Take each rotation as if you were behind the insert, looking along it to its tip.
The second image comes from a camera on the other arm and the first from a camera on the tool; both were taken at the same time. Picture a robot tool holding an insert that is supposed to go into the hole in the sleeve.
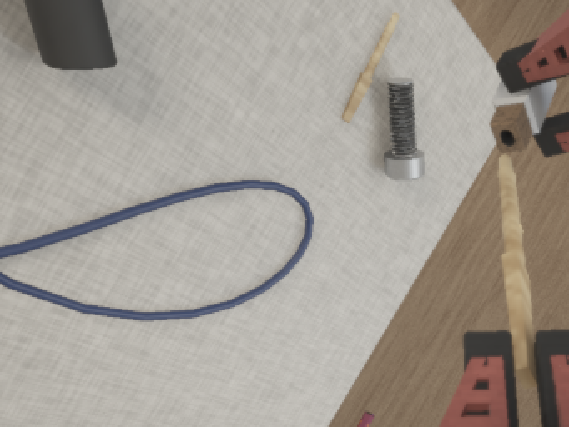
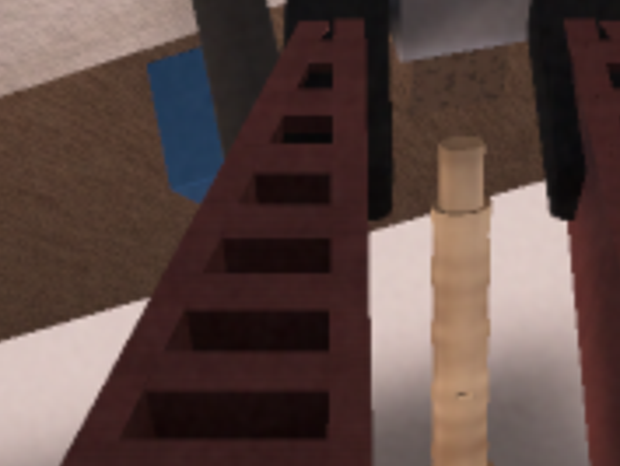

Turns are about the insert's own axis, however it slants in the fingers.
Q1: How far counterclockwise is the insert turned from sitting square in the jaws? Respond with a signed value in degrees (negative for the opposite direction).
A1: 21

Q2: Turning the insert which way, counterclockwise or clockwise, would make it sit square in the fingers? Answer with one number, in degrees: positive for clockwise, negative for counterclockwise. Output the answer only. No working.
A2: 21

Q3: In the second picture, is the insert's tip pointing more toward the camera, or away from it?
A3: Toward
